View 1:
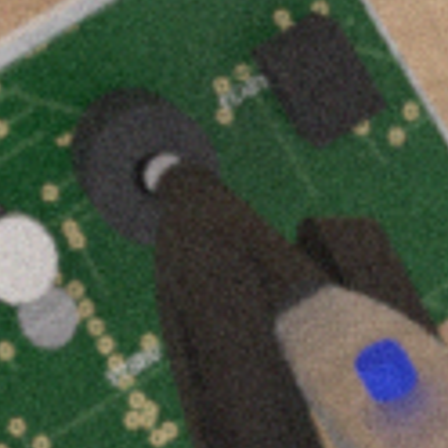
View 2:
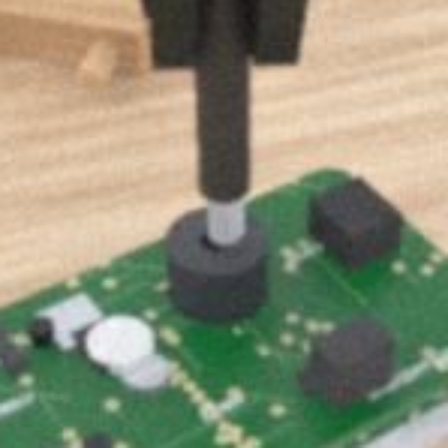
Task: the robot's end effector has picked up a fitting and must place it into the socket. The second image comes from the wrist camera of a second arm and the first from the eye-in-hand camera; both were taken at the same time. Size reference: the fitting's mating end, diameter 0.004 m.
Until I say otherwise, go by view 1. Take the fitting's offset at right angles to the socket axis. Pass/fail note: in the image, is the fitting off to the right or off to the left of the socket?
Off to the right
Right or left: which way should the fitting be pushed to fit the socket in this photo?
It should be pushed to the left.
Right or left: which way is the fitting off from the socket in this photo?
It's off to the right.
